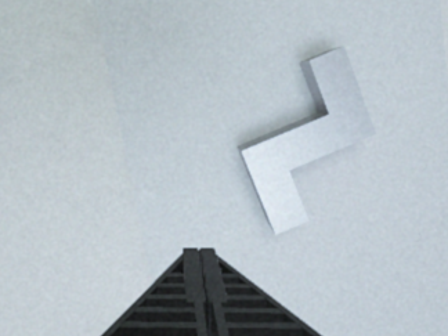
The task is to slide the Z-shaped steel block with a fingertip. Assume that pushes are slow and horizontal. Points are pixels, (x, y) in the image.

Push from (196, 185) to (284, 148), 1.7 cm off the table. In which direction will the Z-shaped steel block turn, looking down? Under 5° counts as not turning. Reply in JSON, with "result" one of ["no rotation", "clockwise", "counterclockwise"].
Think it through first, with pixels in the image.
In the image, it goes mostly right.
The center of mass is at (303, 140).
The push's line passes through the center of mass.
Pushing right, through the center of mass, slides it with almost no turn.
Answer: {"result": "no rotation"}
